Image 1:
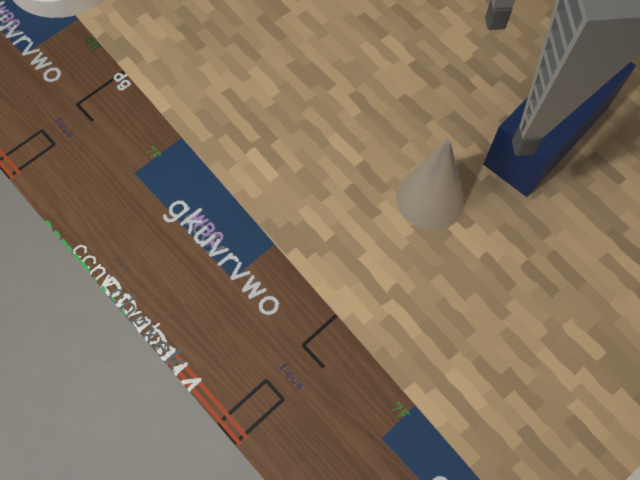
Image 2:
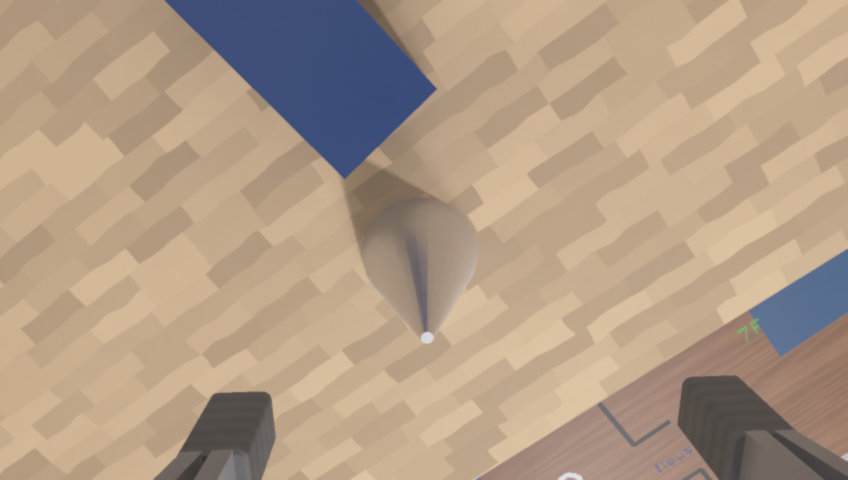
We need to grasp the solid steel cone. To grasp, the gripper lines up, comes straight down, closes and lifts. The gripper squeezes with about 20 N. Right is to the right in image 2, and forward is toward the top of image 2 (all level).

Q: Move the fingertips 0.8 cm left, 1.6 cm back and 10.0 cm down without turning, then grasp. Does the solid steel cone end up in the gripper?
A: Yes.

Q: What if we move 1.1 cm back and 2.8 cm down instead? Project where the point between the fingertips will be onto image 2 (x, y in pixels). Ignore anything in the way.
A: (460, 377)
